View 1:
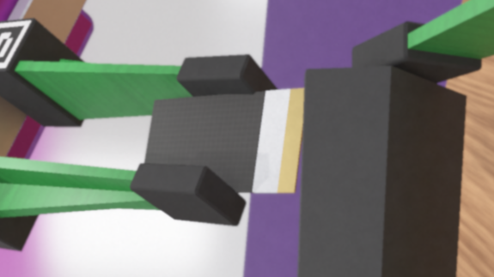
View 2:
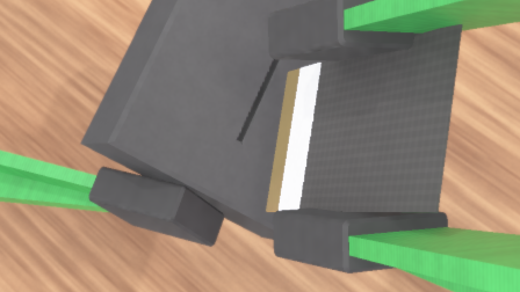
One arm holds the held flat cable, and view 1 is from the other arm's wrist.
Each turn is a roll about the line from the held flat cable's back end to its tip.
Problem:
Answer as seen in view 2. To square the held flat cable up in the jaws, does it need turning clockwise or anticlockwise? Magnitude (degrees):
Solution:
Anticlockwise, 14°
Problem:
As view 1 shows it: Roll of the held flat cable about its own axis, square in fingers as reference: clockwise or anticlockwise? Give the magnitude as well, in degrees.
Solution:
Anticlockwise, 14°
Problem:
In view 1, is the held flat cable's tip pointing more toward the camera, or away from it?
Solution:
Toward
